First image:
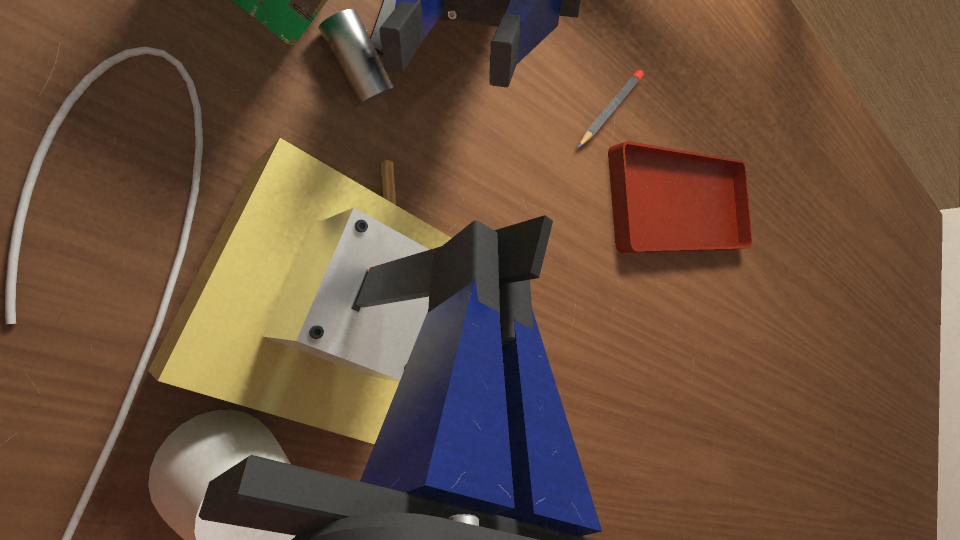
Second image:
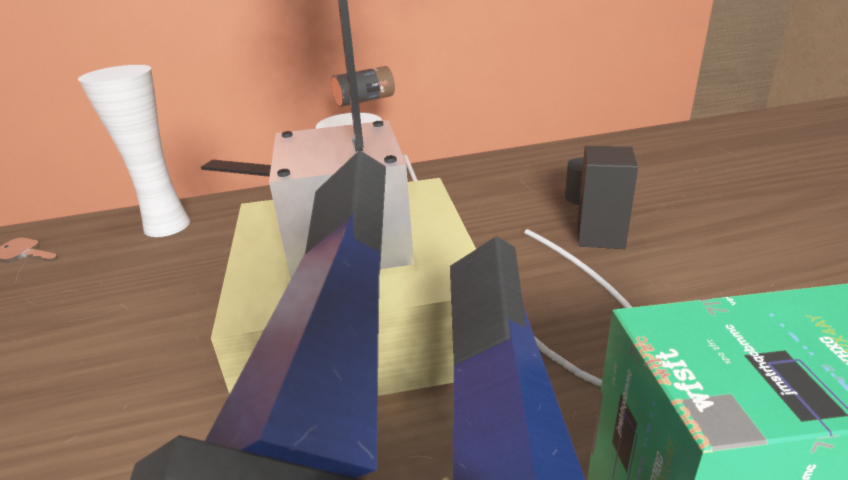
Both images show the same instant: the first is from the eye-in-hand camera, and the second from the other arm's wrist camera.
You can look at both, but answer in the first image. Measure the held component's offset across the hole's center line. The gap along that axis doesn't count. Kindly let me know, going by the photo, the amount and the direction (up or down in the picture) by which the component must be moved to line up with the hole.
Down, 1 mm
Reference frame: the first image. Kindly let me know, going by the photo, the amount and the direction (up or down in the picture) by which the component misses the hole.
Up, 1 mm
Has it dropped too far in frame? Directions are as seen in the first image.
No
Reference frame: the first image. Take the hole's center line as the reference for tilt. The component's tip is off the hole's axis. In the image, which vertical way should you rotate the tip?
Up
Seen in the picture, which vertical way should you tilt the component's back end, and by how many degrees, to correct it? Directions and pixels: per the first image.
Down, 3.3°
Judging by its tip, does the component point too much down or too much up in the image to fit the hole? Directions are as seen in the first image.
down
